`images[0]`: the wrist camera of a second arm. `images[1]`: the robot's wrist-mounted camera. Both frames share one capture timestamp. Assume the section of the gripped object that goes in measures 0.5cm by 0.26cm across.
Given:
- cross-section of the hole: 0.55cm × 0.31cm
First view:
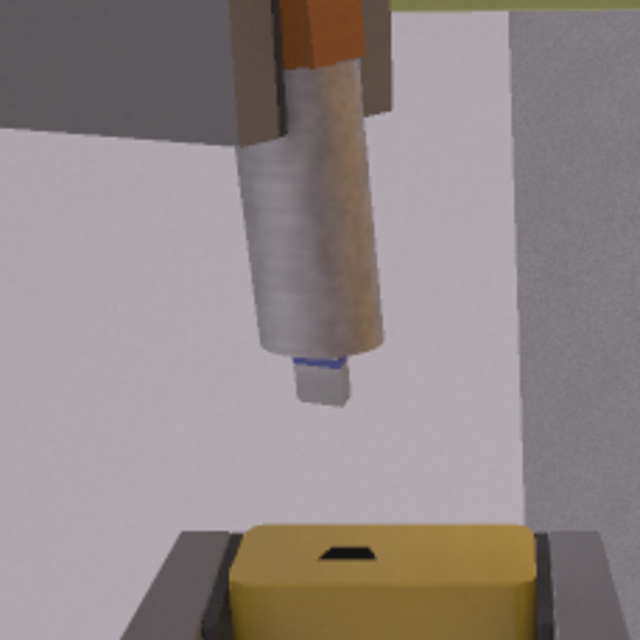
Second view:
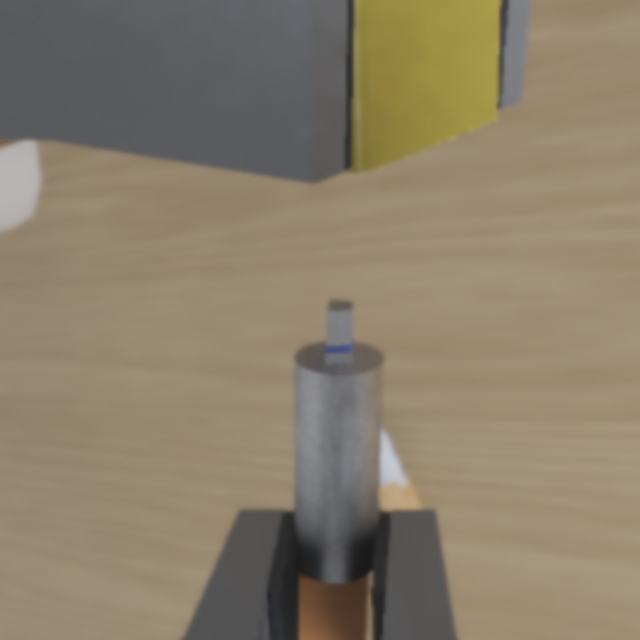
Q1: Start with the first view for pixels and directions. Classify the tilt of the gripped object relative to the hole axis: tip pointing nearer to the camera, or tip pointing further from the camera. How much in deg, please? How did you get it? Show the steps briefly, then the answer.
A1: Tip at (328, 399)
30 mm back along its center line: (289, 50)
If it were straight, that would be at (310, 49)
The difference has a component of 0.9 px nearer to the camera
At about 1.34 px/mm, that's 0.9 / 1.34 = 0.7 mm
Its back end leans asin(0.7 / 30) = 1° that way, so its tip points further from the camera
Answer: Further, 1°
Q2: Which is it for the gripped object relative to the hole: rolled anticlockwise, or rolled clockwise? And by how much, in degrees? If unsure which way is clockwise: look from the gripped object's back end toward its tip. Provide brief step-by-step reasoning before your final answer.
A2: Across its tip, its midline runs from (306, 396) to (350, 402)
Matched to the hole, that would run from (302, 401) to (354, 398)
So it's rolled about 28° clockwise
Answer: Clockwise, 28°
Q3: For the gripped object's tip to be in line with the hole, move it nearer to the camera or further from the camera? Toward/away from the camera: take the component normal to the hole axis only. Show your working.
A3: The first view: tip at (328, 399), hole at (349, 553)
The second view: tip at (340, 305), hole at (355, 144)
Let g be the gap along the axis, d the offset away from the first view's camera, and s the offset to the right in the first view
s ≈ -1.2 mm
In the first view it looks 14.0 mm out along the axis: 0.91 g + 0.4 d = 14.0
In the second view it looks -2.0 mm across the axis (right is positive): 0.79 d + 0.61 s = -2.0
Solving: g = 16.1 mm, d = -1.6 mm
Answer: Further
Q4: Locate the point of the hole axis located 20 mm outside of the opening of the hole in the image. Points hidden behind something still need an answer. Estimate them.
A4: (339, 350)
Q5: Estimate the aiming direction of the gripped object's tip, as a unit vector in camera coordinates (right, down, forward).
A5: [0.05, 0.88, 0.46]
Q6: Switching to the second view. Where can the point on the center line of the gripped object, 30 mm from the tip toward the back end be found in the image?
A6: (335, 565)
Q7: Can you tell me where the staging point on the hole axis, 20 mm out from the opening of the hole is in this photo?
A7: (360, 342)
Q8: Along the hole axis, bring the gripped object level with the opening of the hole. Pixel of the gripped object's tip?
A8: (335, 144)
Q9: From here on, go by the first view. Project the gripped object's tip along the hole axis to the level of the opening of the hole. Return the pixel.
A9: (336, 560)
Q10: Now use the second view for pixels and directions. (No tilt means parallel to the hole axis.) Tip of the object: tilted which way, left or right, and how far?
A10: 3° to the right
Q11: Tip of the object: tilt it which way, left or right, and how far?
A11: 3° to the left
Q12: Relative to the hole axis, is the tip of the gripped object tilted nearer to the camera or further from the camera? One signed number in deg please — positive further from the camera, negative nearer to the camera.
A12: +2
